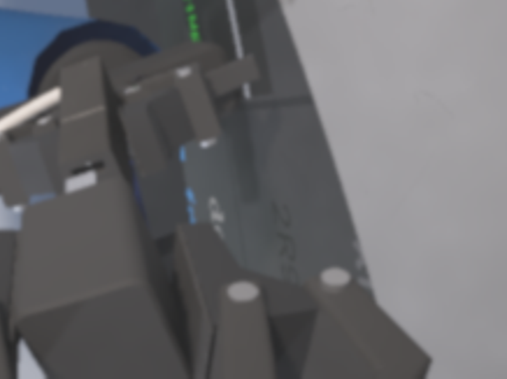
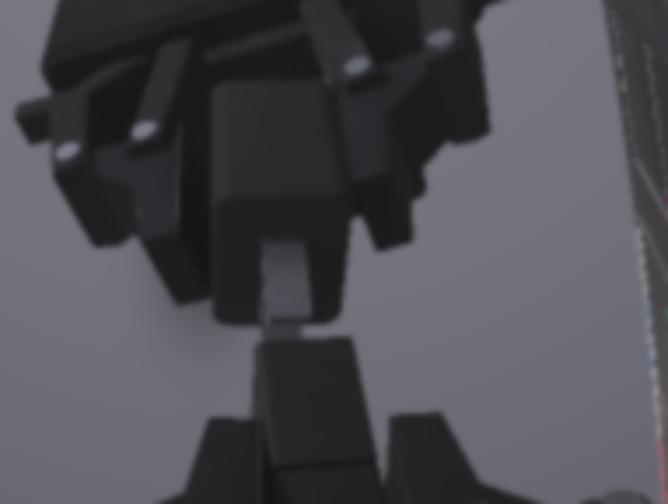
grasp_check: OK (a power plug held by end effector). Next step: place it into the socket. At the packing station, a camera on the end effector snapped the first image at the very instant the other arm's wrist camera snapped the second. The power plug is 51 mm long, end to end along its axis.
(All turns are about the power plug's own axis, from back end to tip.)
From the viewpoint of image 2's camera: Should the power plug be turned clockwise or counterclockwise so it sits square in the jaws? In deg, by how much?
Counterclockwise, 21°

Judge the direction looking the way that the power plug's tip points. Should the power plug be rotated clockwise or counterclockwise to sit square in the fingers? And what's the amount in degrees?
Clockwise, 21°
